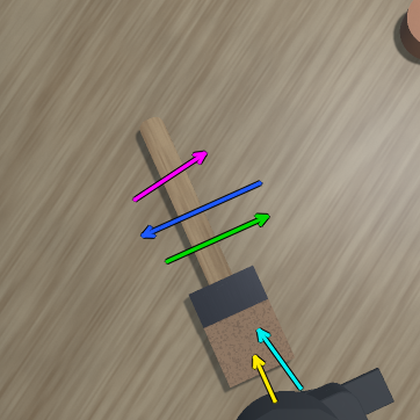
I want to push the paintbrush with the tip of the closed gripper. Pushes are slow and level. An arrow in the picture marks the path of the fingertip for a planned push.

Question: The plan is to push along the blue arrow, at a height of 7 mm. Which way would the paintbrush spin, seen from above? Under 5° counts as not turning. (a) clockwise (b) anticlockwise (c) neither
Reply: b
